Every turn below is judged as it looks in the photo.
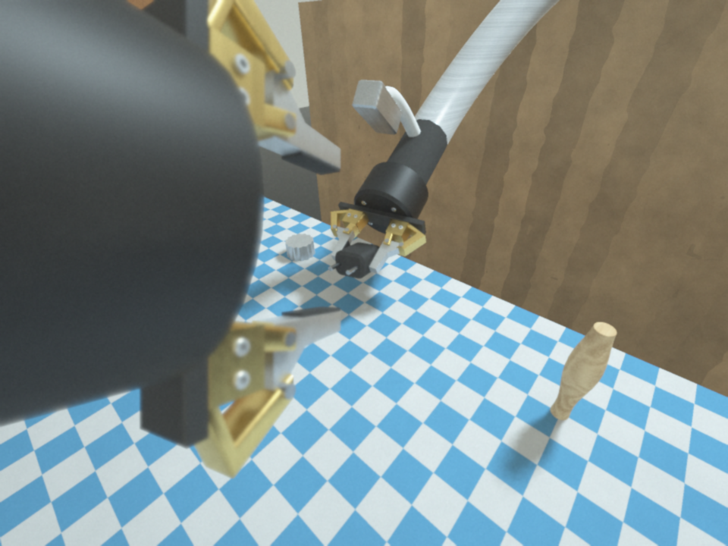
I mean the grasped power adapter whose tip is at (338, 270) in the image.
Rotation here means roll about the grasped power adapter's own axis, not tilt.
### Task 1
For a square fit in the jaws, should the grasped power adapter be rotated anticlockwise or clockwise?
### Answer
clockwise
